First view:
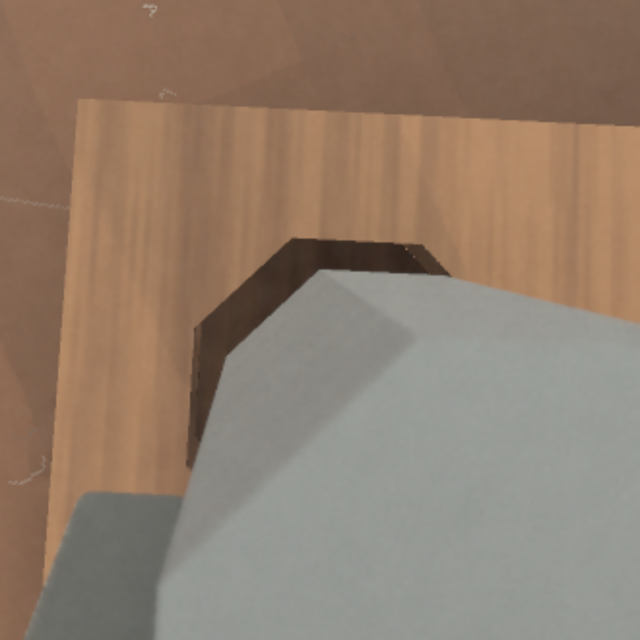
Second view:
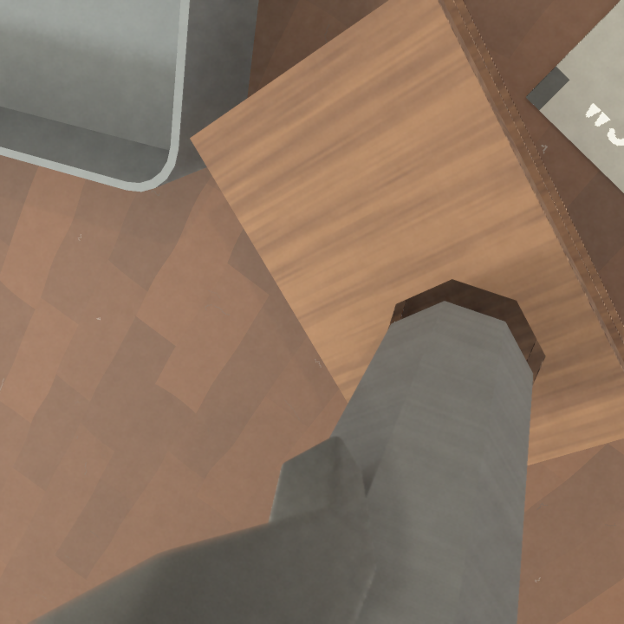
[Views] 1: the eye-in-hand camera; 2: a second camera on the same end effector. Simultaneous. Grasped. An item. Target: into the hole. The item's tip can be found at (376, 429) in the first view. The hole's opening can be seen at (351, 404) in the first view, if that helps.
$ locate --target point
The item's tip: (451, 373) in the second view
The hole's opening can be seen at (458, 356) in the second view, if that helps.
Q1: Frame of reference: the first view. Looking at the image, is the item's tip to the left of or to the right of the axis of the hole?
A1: right

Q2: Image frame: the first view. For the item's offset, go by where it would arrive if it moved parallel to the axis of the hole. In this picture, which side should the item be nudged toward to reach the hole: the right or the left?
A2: It should be nudged toward the left.

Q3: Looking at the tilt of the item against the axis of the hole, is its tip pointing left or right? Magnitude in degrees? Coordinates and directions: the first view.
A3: 0°

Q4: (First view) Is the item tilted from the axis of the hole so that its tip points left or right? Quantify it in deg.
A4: 0°

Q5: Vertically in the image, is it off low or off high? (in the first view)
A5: Low
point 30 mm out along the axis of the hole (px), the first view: (370, 439)
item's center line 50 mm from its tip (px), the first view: (424, 513)
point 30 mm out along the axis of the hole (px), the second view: (440, 416)
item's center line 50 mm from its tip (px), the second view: (410, 509)
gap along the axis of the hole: 13.7 mm
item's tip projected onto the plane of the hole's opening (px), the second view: (458, 348)
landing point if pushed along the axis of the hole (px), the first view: (366, 413)
